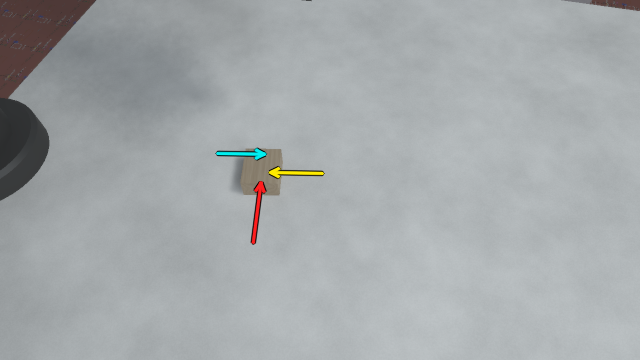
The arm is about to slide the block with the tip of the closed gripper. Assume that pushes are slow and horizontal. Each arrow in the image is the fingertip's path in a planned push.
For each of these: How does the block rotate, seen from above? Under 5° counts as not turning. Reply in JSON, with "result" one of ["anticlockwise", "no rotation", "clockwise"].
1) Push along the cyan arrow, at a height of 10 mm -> {"result": "clockwise"}
